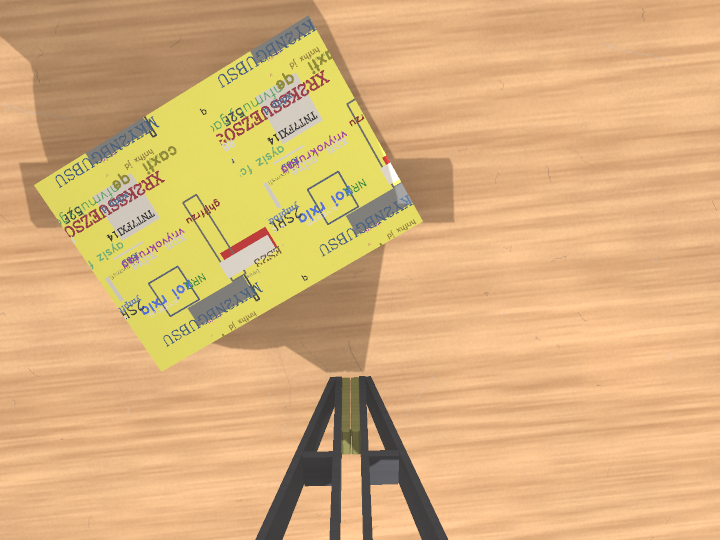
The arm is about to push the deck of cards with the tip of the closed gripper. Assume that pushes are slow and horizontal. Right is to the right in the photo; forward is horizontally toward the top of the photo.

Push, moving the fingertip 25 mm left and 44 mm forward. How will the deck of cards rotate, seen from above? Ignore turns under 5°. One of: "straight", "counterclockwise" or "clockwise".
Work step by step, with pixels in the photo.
The push goes from (350, 388) to (263, 243).
In the photo, it goes mostly up.
The center of mass is at (237, 202).
The push's line passes through the center of mass.
Pushing up, through the center of mass, slides it with almost no turn.
Answer: straight
